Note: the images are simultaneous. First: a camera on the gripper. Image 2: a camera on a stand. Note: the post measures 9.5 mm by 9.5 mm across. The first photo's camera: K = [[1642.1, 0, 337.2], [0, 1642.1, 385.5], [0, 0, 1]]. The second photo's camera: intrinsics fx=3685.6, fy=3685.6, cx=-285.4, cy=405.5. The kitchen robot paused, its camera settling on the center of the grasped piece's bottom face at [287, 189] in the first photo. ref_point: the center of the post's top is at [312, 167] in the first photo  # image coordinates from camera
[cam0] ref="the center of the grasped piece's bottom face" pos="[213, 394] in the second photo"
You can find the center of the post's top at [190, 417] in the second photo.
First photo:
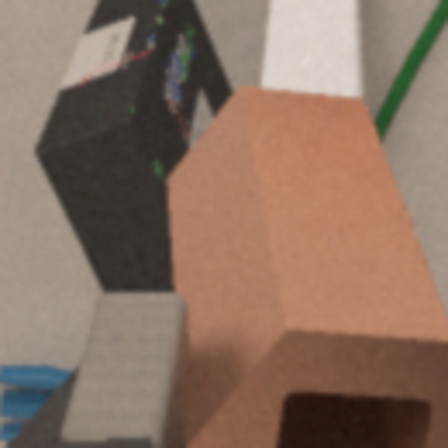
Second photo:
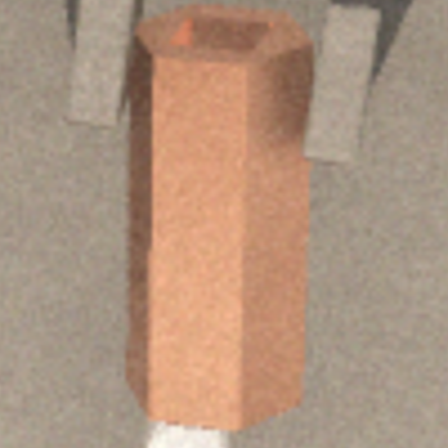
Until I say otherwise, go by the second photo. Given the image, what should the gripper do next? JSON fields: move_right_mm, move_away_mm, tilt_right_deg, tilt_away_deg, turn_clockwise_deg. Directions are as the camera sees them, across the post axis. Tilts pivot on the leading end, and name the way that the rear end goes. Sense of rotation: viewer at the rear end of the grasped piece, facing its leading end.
{"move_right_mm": -2.3, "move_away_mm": -0.7, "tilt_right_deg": 7, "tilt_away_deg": 0, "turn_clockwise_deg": -14}

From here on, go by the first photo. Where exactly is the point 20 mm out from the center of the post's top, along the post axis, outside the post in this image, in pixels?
[309, 262]

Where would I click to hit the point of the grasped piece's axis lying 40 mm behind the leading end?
[338, 416]

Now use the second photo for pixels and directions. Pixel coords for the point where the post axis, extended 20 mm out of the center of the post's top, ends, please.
[213, 265]

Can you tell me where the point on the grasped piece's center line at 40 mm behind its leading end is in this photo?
[220, 80]

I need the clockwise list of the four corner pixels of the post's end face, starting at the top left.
[159, 399], [223, 407], [222, 435], [157, 427]

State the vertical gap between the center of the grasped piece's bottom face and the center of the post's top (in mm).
3.1 mm

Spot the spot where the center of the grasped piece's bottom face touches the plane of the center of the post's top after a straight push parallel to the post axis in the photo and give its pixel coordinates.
[210, 417]

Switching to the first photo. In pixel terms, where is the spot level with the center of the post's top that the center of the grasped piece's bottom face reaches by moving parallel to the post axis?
[288, 175]
